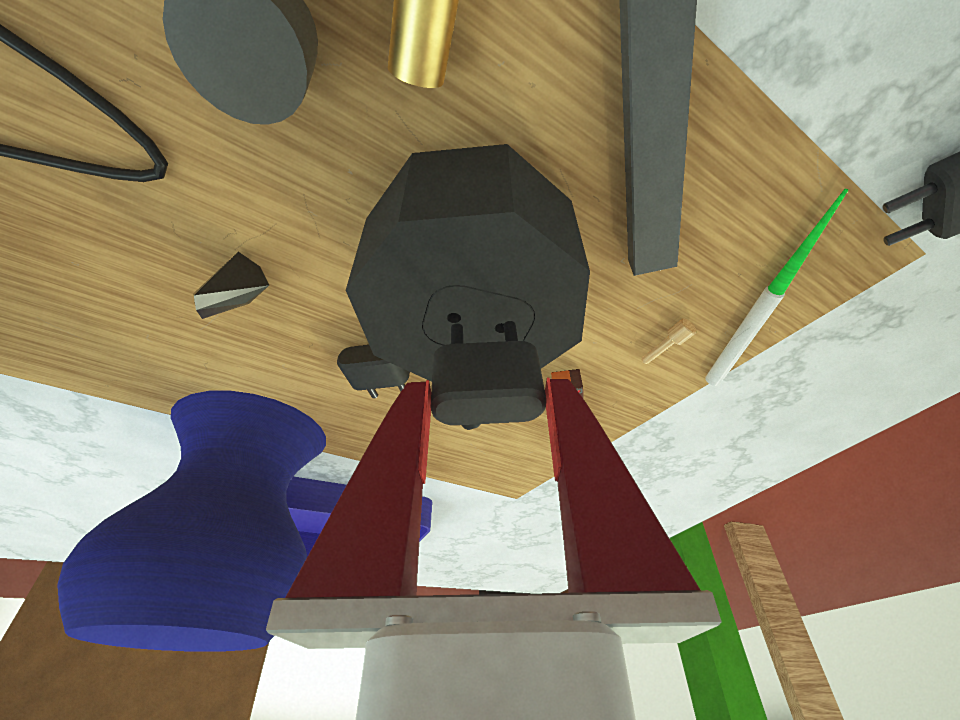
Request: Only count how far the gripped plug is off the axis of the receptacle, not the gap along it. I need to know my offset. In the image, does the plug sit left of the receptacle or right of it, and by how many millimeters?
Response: Right of it, 2 mm

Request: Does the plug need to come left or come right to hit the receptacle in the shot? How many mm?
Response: Left, 2 mm

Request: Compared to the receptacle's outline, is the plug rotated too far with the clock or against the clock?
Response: against

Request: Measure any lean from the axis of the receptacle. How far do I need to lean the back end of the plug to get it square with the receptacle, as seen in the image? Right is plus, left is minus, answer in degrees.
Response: -2°

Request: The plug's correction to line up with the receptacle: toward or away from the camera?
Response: Away

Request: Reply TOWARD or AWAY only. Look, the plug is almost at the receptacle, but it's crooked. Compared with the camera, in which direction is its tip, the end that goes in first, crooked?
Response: AWAY

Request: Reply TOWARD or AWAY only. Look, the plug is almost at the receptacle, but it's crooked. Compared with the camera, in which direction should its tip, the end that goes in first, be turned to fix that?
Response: TOWARD
